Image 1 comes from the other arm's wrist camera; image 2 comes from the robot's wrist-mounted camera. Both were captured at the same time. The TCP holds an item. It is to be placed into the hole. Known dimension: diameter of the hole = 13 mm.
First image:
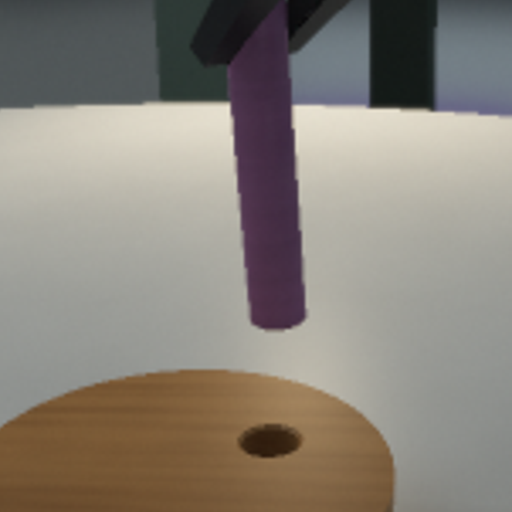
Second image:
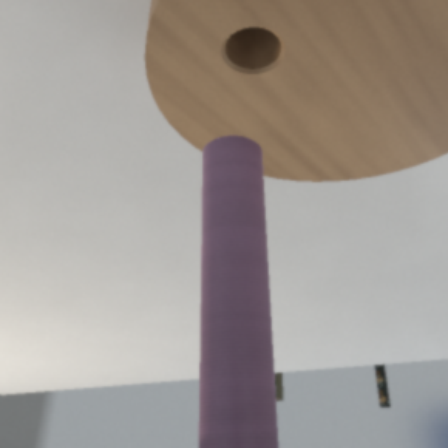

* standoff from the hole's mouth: 27.2 mm
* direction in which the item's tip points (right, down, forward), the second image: [-0.03, -0.87, 0.49]
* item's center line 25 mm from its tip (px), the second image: x=234, y=269
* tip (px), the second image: x=232, y=150
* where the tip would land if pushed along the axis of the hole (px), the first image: x=282, y=431
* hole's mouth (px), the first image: x=270, y=440
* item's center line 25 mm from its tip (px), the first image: x=269, y=207
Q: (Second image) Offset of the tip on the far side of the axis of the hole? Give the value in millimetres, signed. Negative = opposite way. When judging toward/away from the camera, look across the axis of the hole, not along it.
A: 0.3
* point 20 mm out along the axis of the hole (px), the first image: x=266, y=358
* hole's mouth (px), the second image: x=253, y=51
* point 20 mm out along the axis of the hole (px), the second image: x=254, y=121
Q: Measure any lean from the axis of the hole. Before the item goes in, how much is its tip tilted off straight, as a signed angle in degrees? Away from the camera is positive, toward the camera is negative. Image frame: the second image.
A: -2°
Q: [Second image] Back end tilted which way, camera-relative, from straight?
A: Away from the camera.
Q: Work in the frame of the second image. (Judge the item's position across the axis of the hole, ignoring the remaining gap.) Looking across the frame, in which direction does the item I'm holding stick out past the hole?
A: To the left.
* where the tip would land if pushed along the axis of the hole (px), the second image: x=233, y=52
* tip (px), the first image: x=278, y=320
